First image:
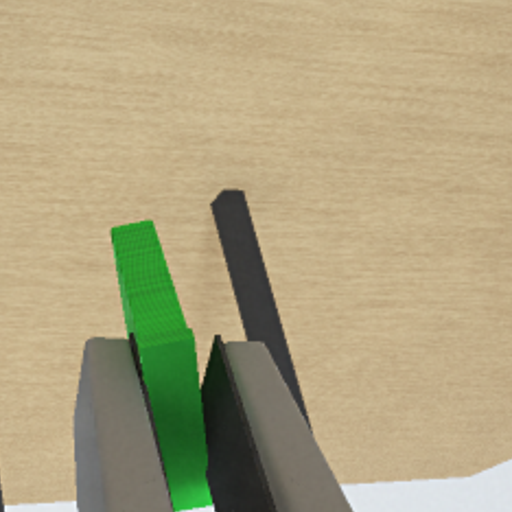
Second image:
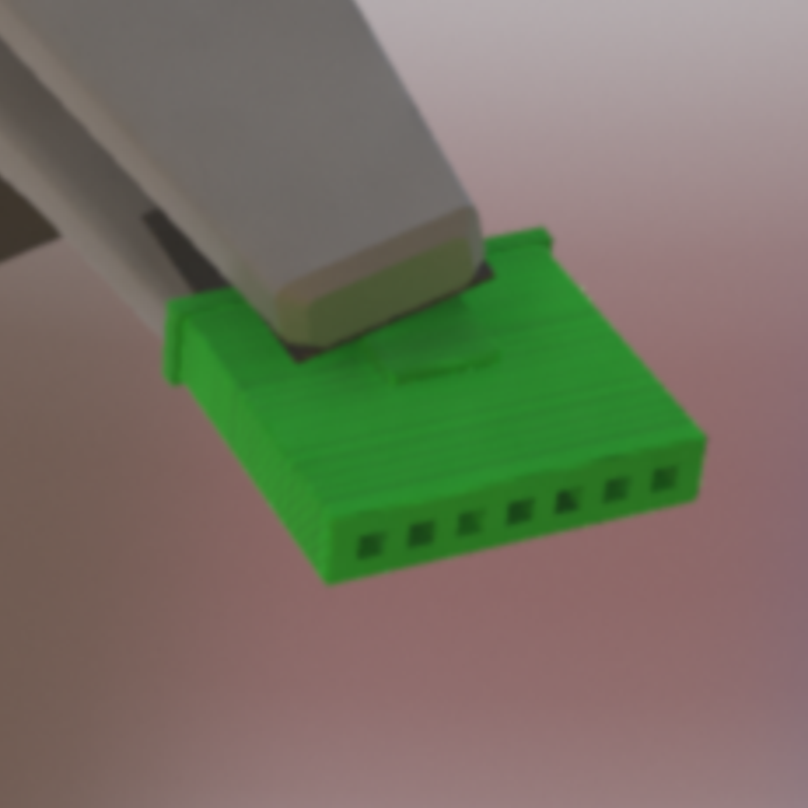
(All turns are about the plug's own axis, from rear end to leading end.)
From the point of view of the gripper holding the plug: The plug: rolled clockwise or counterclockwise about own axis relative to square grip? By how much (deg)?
Counterclockwise, 15 deg
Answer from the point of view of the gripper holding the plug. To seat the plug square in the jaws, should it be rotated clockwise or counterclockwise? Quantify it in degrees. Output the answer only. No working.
Clockwise, 15 deg
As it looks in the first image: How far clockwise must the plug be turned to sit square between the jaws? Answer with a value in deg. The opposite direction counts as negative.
+15
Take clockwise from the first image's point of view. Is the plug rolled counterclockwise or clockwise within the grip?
Counterclockwise
